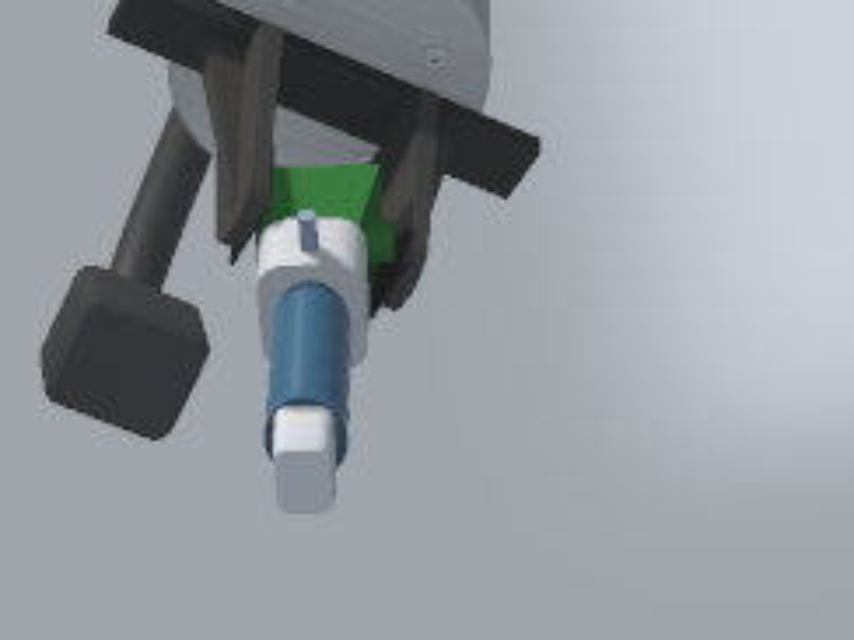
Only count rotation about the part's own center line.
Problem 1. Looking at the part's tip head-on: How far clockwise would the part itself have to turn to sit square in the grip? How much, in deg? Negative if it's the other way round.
30
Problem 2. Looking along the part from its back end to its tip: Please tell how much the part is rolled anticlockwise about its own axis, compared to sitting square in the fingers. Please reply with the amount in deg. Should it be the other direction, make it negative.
-30
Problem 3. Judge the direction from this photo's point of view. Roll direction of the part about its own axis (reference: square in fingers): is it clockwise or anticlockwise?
anticlockwise
